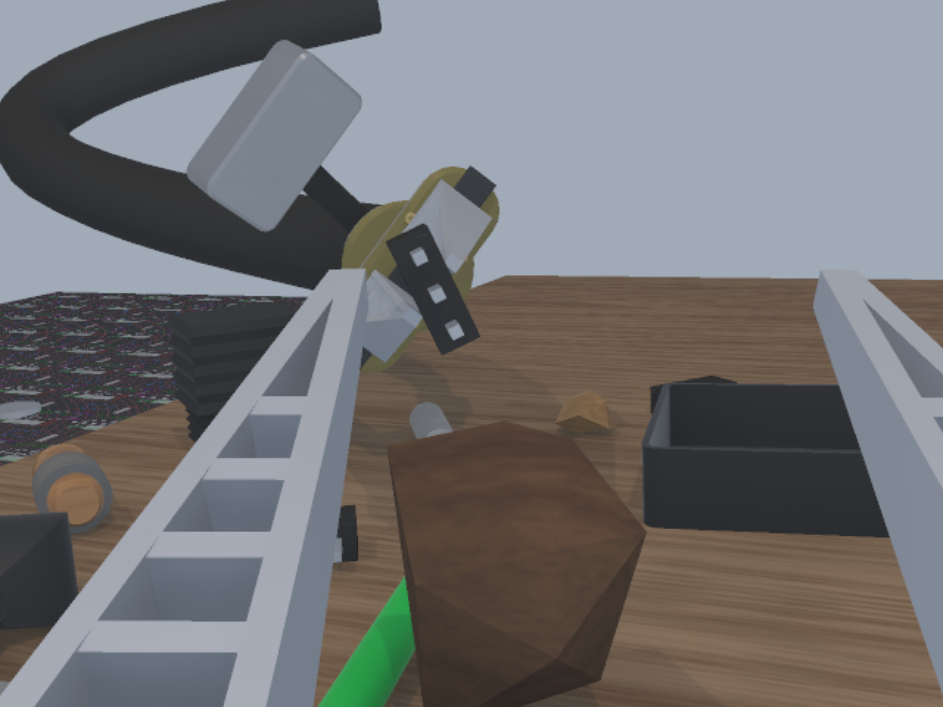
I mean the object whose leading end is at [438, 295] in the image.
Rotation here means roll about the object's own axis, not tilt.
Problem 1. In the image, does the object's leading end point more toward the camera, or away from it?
toward

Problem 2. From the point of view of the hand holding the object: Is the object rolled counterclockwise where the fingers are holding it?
yes

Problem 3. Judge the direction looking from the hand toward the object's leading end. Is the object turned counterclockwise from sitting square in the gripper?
yes

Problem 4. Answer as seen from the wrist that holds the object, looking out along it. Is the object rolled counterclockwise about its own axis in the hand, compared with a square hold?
yes
